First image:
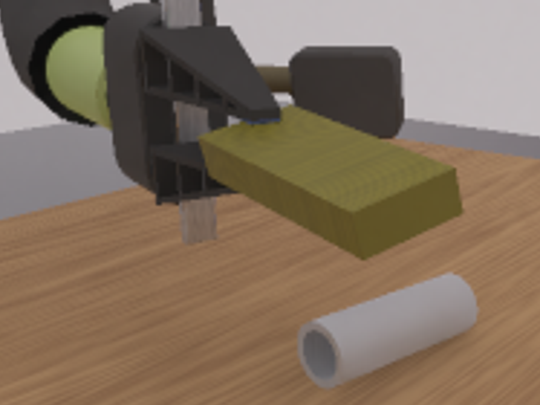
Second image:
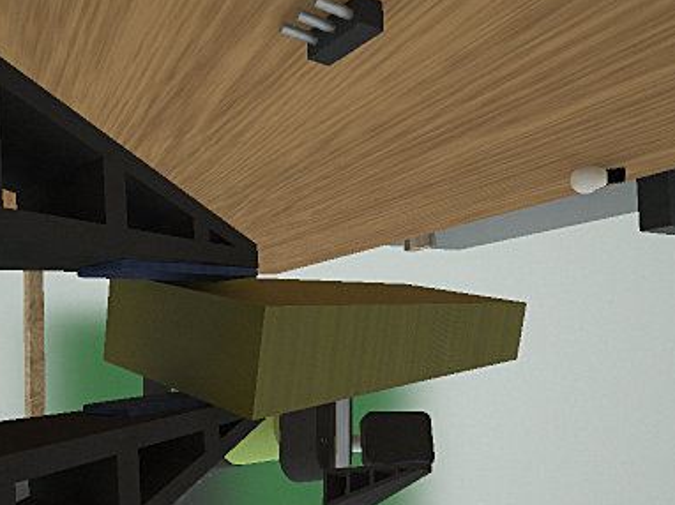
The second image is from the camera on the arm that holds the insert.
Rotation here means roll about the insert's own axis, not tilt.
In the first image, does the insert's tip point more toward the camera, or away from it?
toward
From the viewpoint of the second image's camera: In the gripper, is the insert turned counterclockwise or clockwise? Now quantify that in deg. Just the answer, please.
13 degrees clockwise
